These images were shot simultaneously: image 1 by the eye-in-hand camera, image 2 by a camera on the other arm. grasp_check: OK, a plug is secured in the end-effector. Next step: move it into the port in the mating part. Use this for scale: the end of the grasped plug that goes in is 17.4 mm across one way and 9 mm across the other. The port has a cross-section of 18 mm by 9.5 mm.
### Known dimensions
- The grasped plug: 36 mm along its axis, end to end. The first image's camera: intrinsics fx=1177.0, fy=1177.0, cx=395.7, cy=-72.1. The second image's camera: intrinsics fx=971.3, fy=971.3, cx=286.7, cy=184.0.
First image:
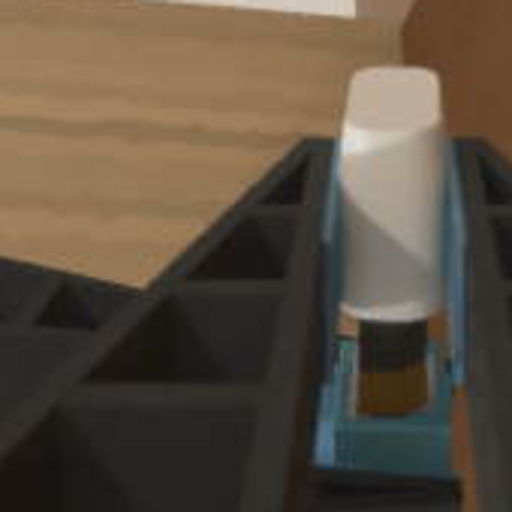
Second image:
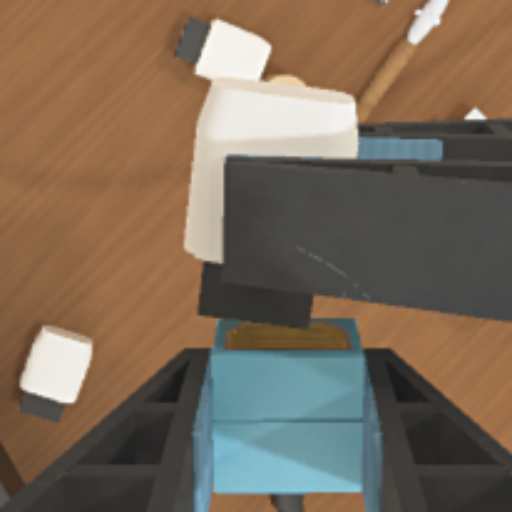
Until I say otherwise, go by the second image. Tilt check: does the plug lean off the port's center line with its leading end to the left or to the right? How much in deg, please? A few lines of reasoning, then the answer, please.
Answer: Leading end at x=254, y=312
30 mm back along its center line: x=278, y=128
If it were straight, that would be at x=252, y=126
The difference has a component of 26.0 px to the right
At about 6.62 px/mm, that's 26.0 / 6.62 = 3.9 mm
Its rear end leans asin(3.9 / 30) = 7° that way, so its leading end points to the left
Answer: left, 7°
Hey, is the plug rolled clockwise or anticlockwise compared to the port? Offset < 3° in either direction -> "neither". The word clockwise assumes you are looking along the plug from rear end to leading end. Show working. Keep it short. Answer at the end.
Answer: Across its leading end, its midline runs from x=199, y=305 to x=308, y=319
Matched to the port, that would run from x=199, y=305 to x=308, y=318
So it's rolled about 2° clockwise
Answer: neither
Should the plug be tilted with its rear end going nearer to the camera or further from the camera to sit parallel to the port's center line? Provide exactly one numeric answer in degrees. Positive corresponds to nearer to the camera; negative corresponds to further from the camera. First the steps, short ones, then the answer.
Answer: If it were straight, the plug would be seen about 68° from end-on
It's seen about 68° from end-on
Its rear end leans 68 - 68 = 0°
Answer: 0
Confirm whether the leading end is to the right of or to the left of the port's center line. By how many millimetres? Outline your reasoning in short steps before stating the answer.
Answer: Leading end at x=254, y=312, port at x=287, y=335
Gap along the axis ≈ 3.9 mm
Pushed straight in, it lands at x=254, y=335
Its miss has a component of 32.9 px to the left
Scale that way ≈ 6.26 px/mm
Offset = 32.9 / 6.26 = 5.3 mm
Answer: left, 5.3 mm
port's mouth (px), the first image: x=392, y=380
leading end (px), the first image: x=394, y=334
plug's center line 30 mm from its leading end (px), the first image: x=393, y=137
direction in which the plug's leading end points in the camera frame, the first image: [0.00, 0.97, 0.26]
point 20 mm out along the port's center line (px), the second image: x=287, y=215
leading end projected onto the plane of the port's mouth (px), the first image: x=394, y=360
